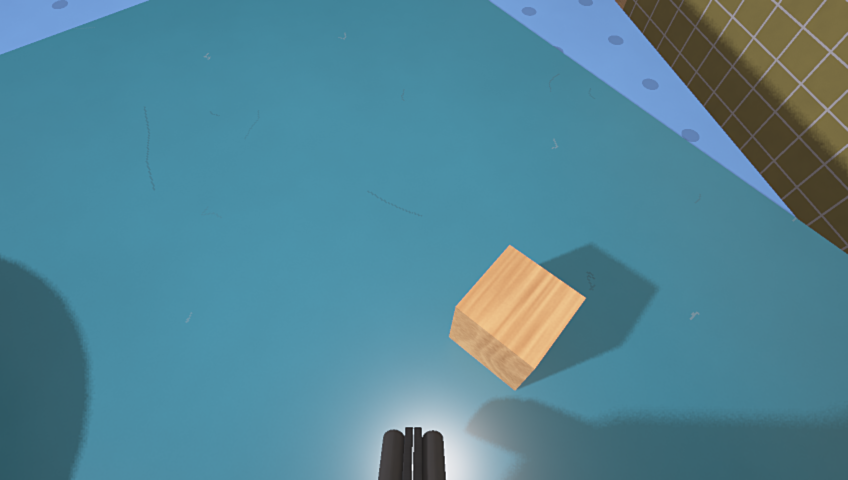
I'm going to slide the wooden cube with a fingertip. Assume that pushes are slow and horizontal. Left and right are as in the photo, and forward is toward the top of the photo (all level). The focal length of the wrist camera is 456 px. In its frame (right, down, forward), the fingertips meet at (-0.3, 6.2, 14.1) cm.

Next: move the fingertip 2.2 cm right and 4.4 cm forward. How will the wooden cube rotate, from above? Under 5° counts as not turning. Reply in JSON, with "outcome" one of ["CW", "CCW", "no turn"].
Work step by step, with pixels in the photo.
The push goes from (413, 441) to (476, 309).
In the photo, it goes mostly up.
The center of mass is at (512, 318). Projected to the push's height, it's at (516, 312).
The push's line passes left of the center of mass.
Pushing up, left of the center of mass, turns it clockwise.
Answer: {"outcome": "CW"}

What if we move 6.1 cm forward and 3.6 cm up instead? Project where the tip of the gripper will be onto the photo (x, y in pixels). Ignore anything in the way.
(415, 213)
